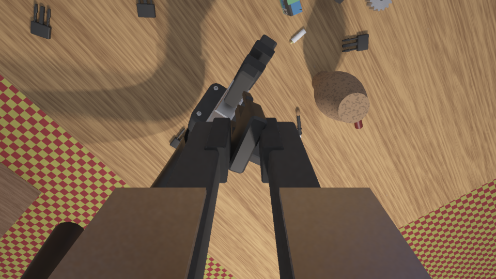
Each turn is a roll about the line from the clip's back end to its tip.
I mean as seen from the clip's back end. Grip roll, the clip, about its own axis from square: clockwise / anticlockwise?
clockwise
